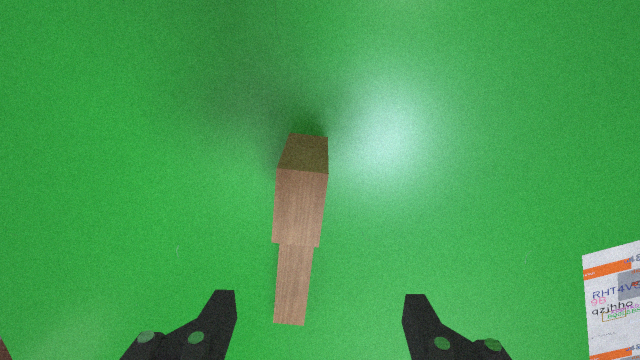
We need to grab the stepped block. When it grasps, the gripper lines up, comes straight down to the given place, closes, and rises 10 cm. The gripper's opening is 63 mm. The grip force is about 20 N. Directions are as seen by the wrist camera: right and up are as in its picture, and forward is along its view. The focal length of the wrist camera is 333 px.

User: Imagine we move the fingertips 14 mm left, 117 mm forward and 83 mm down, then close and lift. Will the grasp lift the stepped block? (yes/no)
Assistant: no

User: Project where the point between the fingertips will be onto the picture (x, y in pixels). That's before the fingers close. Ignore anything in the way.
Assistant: (300, 358)

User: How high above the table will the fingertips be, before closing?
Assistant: 49 mm
